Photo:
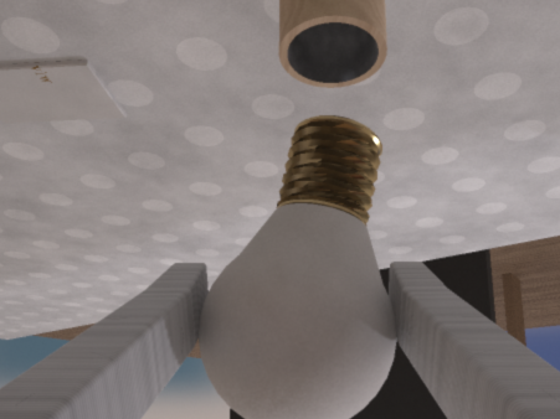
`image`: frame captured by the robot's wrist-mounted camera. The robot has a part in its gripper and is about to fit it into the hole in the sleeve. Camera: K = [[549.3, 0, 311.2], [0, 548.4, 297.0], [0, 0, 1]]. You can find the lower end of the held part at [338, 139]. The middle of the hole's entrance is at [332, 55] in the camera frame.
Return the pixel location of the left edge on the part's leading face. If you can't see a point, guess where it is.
[297, 133]
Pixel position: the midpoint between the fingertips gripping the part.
[298, 289]
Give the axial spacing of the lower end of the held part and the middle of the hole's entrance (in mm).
28 mm
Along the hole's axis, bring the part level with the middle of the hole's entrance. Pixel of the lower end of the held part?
[336, 53]
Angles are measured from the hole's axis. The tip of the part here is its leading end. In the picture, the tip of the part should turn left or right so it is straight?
left
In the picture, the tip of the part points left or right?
right
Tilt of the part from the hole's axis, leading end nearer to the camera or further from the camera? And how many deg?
Further, 1 degree
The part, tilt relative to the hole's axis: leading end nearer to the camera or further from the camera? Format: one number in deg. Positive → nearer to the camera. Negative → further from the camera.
-1
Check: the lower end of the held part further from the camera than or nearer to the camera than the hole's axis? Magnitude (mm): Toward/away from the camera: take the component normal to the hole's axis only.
Nearer, 1 mm
